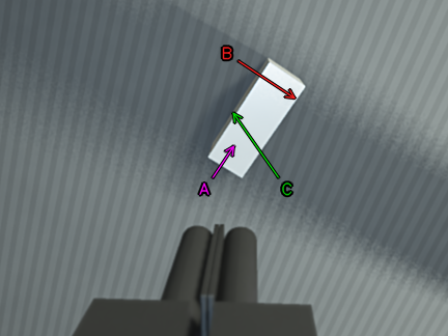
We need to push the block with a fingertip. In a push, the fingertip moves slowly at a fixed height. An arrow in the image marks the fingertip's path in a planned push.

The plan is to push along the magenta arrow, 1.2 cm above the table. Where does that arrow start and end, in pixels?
From (212, 177) to (233, 146)

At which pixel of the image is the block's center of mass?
(255, 116)

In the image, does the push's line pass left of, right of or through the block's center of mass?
Through it

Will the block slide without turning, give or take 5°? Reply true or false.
true
